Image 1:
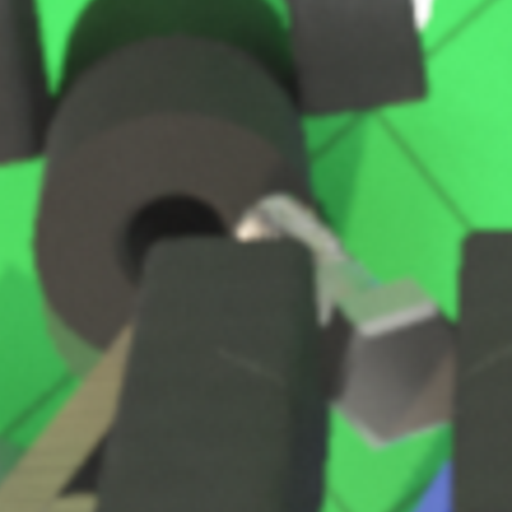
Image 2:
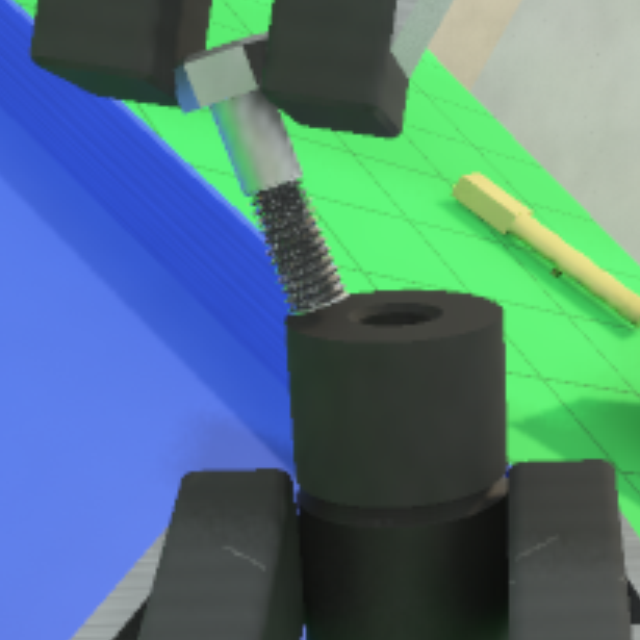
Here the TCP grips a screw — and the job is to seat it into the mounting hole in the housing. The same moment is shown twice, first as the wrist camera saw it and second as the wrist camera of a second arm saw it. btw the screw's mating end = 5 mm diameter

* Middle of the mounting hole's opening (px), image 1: (177, 244)
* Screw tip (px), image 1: (274, 232)
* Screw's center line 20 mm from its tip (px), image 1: (401, 371)
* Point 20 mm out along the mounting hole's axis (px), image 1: (174, 396)
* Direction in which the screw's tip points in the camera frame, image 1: [-0.52, -0.32, 0.79]
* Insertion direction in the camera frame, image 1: [-0.23, -0.33, 0.91]
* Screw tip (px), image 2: (319, 305)
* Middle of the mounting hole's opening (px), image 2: (395, 314)
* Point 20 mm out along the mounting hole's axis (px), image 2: (383, 58)
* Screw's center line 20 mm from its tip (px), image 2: (225, 60)
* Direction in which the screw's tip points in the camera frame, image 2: [0.31, 0.92, 0.23]
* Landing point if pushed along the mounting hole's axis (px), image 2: (320, 315)
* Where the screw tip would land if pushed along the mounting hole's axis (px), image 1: (273, 226)
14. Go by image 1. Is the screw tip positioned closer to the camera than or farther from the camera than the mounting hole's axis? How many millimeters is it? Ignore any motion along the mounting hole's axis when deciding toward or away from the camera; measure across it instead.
Closer, 0.8 mm
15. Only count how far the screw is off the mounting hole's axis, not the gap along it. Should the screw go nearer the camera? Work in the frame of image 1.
No
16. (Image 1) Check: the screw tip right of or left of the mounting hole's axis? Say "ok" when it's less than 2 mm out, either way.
Right
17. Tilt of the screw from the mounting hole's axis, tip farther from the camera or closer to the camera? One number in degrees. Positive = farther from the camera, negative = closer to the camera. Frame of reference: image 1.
-1
